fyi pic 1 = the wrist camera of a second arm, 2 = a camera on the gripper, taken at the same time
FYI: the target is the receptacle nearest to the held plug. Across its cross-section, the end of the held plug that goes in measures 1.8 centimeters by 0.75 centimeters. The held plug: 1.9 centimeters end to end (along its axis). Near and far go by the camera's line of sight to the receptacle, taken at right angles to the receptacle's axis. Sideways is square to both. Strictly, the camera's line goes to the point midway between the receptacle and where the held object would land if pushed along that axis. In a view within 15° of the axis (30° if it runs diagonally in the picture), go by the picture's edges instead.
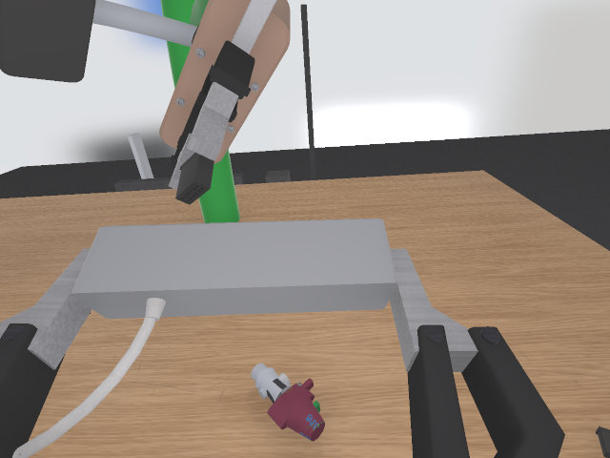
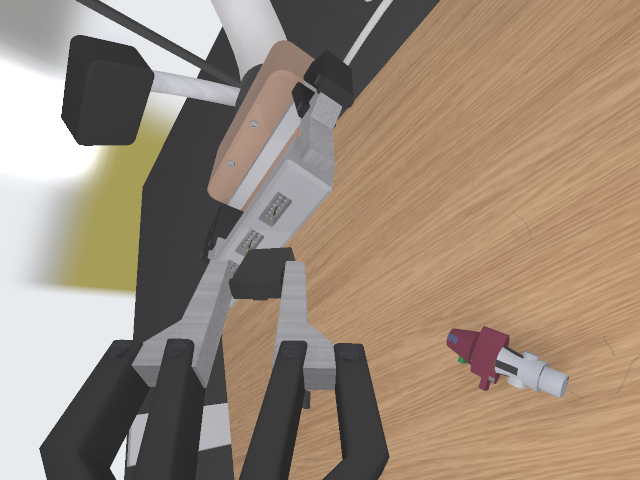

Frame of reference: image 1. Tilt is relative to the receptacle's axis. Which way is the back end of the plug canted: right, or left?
It's canted left.
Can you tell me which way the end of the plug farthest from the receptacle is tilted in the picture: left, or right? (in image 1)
Left
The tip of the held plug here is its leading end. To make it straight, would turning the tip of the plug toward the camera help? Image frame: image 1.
Yes
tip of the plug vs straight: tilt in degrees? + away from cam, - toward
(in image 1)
+5°
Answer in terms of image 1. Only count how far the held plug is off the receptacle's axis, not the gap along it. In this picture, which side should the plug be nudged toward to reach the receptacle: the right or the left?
It should be nudged toward the left.
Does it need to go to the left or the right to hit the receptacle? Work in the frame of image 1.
left
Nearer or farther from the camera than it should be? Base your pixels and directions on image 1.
farther
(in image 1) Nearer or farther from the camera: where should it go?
nearer
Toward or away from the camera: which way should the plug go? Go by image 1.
Toward the camera
